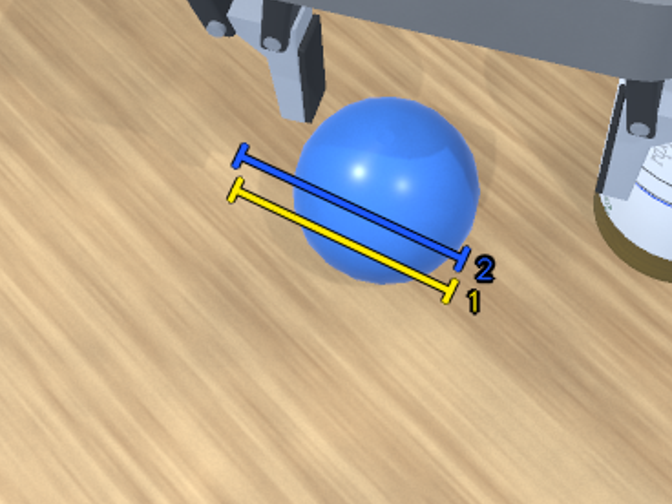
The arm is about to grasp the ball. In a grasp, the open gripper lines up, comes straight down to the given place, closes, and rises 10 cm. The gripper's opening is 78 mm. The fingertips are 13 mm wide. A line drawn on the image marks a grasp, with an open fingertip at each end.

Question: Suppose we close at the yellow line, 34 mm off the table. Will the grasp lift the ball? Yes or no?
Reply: No
